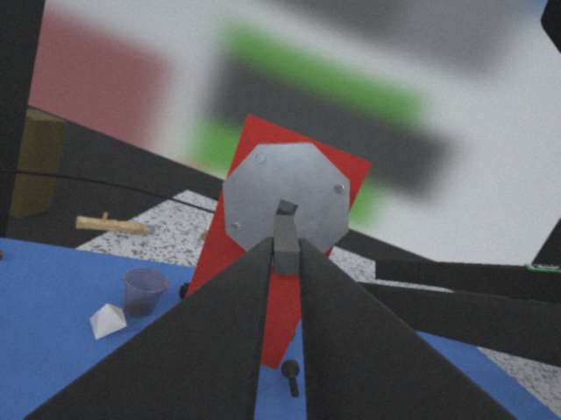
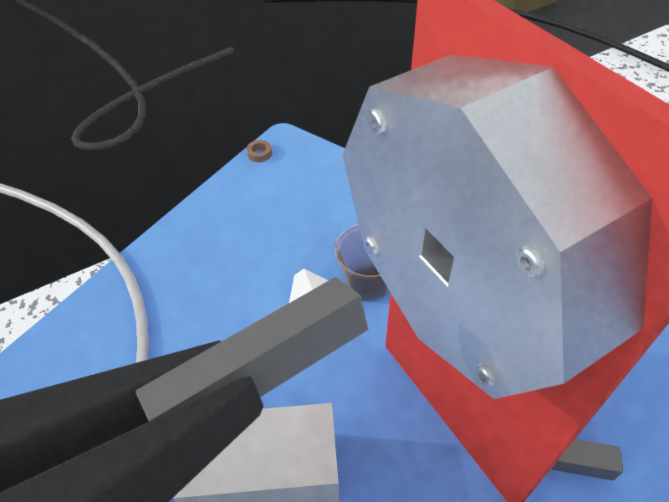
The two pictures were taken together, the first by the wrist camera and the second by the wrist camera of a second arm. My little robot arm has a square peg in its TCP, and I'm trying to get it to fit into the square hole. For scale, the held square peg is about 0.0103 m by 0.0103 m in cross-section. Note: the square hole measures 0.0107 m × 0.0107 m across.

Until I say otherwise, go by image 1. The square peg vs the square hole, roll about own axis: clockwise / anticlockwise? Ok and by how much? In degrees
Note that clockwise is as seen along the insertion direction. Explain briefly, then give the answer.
Across its tip, its midline runs from [273, 223] to [292, 224]
Matched to the square hole, that would run from [274, 220] to [291, 227]
So it's rolled about 19° anticlockwise
Answer: 19° anticlockwise

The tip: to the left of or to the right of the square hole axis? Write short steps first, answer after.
Tip at [283, 223], square hole at [286, 210]
Gap along the axis ≈ 23.6 mm
Pushed straight in, it lands at [283, 212]
Its miss has a component of 2.5 px to the left
Scale that way ≈ 1.62 px/mm
Offset = 2.5 / 1.62 = 1.5 mm
Answer: left

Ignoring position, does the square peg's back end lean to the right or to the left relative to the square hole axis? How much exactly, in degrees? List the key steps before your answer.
Tip at [283, 223]
50 mm back along its center line: [286, 262]
If it were straight, that would be at [280, 260]
The difference has a component of 6.0 px to the right
At about 2.55 px/mm, that's 6.0 / 2.55 = 2.4 mm
Its back end leans asin(2.4 / 50) = 3° that way, so its tip points to the left
Answer: 3° right

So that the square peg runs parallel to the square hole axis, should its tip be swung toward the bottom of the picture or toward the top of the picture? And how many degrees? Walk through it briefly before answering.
Tip at [283, 223]
50 mm back along its center line: [286, 262]
If it were straight, that would be at [280, 260]
The difference has a component of 1.8 px toward the bottom of the picture
At about 2.37 px/mm, that's 1.8 / 2.37 = 0.8 mm
Its back end leans asin(0.8 / 50) = 1° that way, so its tip points toward the top of the picture
Answer: 1° down

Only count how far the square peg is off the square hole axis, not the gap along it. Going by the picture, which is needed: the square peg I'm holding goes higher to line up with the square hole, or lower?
higher
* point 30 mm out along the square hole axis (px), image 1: [285, 224]
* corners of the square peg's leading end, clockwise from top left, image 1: [273, 214], [292, 215], [292, 233], [273, 232]
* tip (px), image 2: [352, 302]
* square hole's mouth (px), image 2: [435, 256]
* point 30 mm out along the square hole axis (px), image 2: [331, 312]
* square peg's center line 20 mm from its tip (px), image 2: [279, 346]
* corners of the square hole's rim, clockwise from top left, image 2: [424, 228], [453, 257], [446, 284], [420, 256]
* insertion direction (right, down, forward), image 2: [0.85, -0.42, 0.32]
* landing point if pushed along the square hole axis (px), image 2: [432, 259]

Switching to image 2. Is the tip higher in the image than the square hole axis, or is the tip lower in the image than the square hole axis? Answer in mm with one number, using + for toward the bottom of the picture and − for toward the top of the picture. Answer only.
0.2

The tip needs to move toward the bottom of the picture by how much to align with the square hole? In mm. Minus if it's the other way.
-0.2
